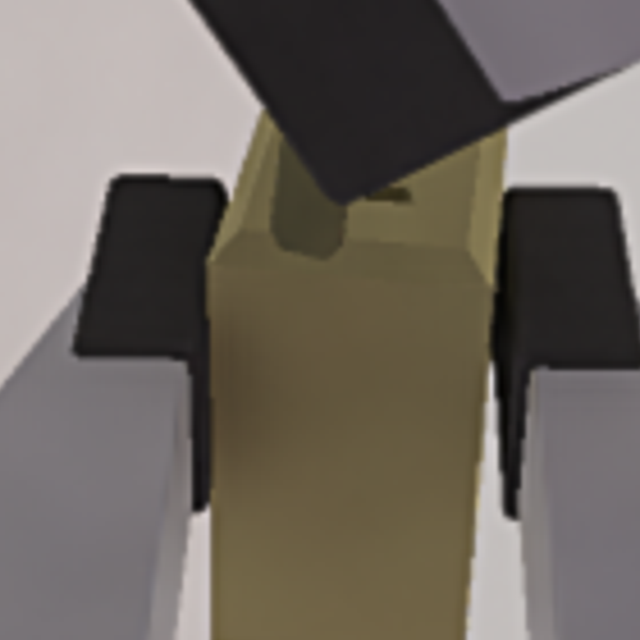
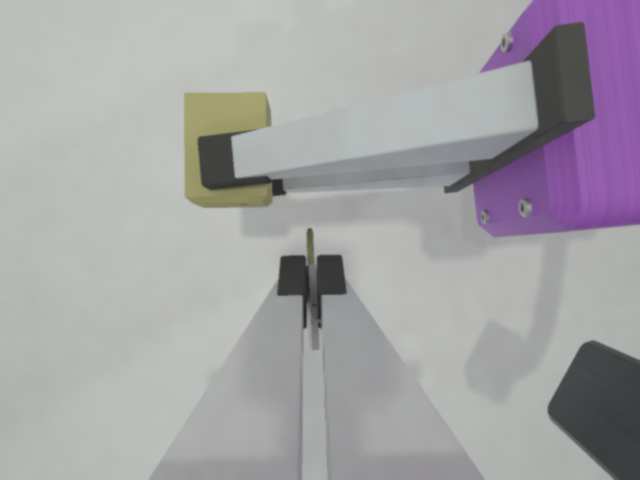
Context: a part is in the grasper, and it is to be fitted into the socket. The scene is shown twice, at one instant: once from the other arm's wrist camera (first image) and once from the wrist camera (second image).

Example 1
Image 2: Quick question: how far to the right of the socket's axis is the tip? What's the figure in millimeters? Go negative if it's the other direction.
20

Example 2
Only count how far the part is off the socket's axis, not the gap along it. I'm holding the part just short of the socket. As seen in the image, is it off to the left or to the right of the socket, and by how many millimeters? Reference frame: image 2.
To the right, 20 mm

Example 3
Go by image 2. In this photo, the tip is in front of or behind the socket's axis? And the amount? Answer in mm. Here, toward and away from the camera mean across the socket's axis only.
0 mm

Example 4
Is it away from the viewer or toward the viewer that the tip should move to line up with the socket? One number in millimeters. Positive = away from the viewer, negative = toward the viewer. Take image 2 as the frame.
0

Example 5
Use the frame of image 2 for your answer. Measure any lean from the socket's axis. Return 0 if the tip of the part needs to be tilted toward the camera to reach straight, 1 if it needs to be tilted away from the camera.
0

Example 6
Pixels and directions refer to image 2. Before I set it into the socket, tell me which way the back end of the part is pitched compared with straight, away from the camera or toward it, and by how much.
Toward the camera by 6°

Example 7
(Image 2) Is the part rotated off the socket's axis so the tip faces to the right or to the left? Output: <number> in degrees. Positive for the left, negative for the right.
1

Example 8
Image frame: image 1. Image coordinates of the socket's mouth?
(380, 191)

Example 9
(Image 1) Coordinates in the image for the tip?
(307, 249)

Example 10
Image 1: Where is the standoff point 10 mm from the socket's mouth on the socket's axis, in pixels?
(386, 51)

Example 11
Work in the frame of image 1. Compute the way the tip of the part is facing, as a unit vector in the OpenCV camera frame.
[-0.14, 0.86, 0.50]

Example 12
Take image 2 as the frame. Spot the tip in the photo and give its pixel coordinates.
(309, 228)

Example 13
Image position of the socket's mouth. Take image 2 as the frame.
(244, 204)

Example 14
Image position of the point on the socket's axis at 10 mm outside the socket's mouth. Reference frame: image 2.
(245, 236)

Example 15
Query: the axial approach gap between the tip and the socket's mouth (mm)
8 mm

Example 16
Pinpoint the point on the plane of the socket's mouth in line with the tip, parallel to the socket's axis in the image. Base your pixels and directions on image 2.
(309, 204)

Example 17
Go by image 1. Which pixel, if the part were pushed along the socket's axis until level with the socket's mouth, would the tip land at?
(304, 369)
